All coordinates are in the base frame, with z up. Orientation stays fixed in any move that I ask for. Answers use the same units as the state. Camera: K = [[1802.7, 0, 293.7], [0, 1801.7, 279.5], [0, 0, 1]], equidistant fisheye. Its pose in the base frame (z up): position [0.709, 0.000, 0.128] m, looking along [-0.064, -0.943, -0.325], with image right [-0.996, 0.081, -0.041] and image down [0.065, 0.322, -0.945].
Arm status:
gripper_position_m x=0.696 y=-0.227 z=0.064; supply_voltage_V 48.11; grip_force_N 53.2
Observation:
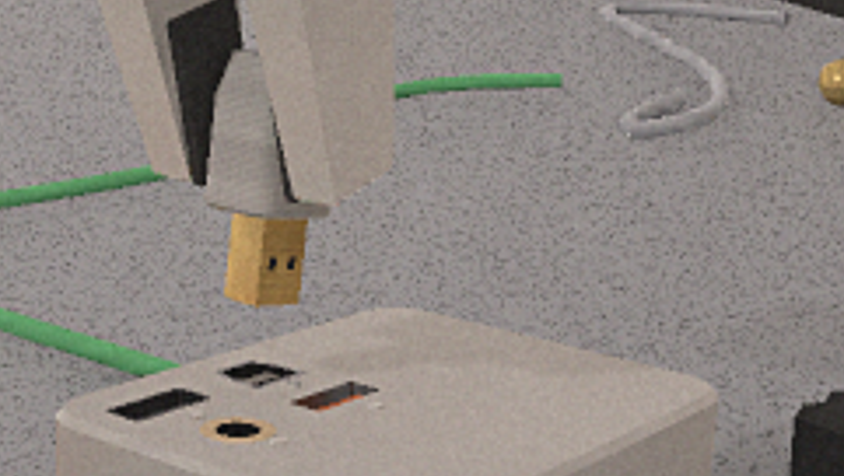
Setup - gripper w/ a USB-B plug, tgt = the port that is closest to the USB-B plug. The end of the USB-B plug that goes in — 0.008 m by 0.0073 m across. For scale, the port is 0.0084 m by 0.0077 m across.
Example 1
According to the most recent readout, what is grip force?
53.2 N
